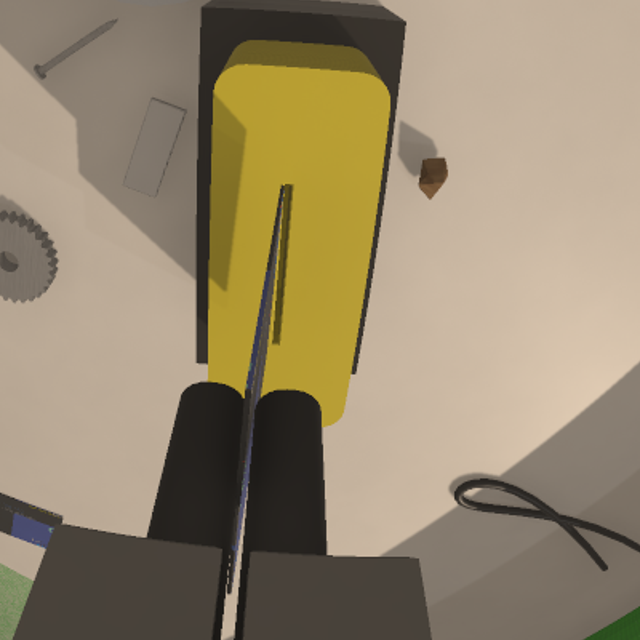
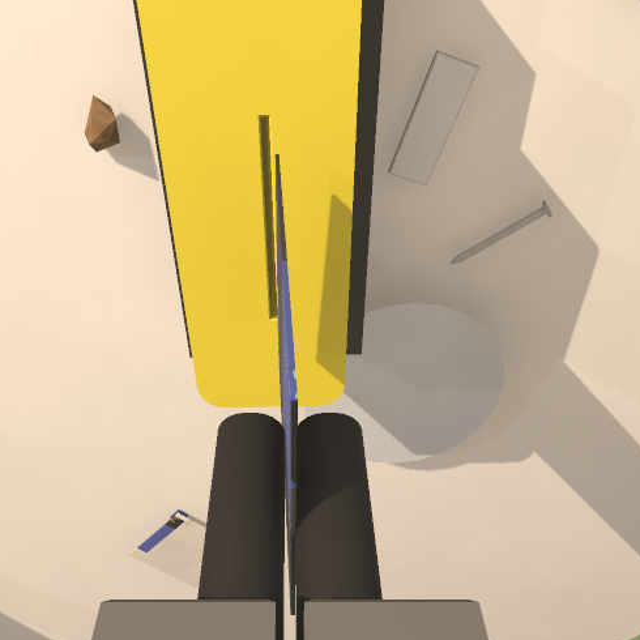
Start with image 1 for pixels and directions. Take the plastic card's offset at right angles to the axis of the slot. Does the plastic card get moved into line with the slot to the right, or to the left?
right

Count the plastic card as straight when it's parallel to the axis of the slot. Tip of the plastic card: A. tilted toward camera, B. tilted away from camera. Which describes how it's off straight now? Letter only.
B

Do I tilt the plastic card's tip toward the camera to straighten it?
Yes.

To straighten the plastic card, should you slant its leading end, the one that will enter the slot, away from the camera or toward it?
toward

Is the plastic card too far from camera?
No

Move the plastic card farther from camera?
Yes

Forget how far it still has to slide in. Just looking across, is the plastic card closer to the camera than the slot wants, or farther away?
closer

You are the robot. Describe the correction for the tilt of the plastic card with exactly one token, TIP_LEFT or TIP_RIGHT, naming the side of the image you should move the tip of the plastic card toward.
TIP_LEFT
